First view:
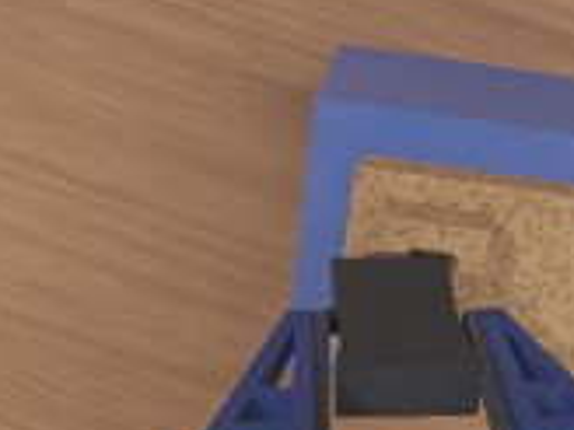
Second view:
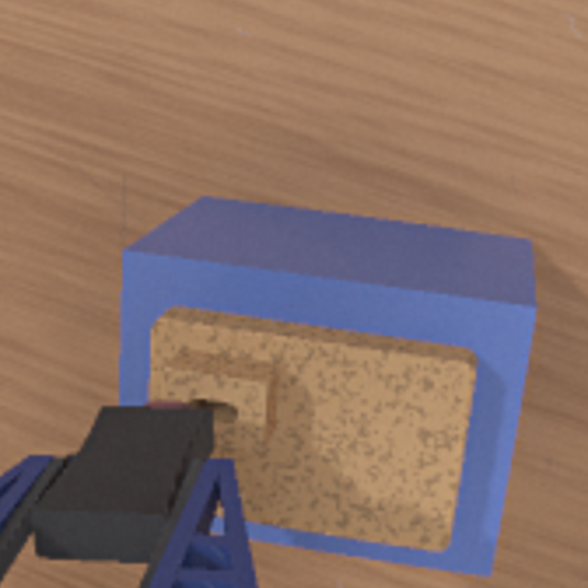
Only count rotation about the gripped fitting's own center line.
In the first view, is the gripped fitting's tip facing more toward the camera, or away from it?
away
